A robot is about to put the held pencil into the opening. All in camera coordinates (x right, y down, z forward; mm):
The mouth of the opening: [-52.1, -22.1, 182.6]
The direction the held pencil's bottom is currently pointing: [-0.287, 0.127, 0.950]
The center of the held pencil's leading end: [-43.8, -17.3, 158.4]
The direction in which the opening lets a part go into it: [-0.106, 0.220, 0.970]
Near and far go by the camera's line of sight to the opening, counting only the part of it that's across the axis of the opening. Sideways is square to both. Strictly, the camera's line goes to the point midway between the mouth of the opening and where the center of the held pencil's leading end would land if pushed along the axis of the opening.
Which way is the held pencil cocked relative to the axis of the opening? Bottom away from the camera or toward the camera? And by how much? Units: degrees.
Away, 9°
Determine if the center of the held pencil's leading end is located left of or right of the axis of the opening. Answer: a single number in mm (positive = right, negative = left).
0.4
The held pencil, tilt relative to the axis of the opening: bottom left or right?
Left
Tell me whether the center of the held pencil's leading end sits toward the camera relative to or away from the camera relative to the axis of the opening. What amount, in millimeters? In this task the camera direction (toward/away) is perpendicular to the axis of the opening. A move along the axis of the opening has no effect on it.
Toward, 11.6 mm
